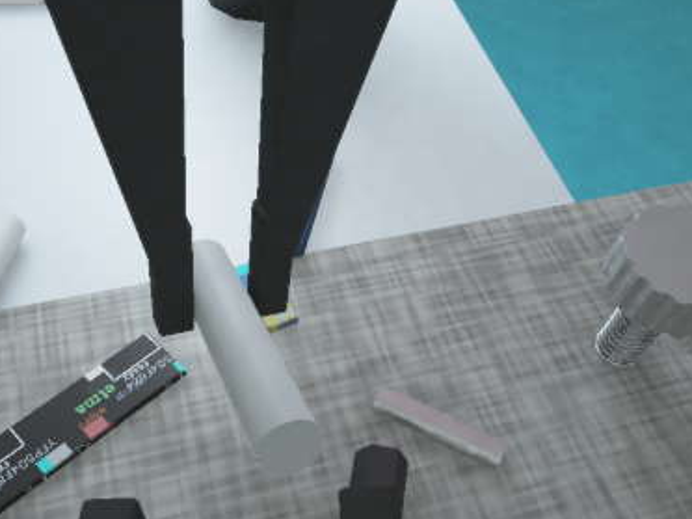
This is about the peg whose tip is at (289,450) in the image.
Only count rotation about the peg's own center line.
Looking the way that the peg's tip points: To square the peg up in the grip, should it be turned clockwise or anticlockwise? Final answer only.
Anticlockwise

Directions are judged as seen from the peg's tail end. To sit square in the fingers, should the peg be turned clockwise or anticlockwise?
Anticlockwise

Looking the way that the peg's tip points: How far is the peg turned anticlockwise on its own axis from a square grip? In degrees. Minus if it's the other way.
-15

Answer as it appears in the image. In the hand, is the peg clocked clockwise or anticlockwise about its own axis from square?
Anticlockwise
